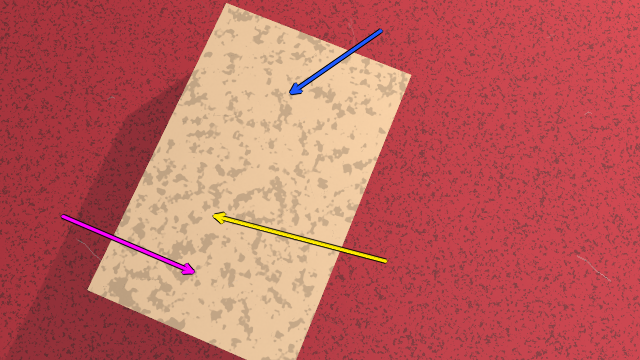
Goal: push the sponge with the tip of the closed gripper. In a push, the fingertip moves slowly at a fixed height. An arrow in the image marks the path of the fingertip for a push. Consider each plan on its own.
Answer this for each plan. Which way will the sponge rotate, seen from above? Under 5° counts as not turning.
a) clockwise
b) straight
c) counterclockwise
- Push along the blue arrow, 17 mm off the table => c
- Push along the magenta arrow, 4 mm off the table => c
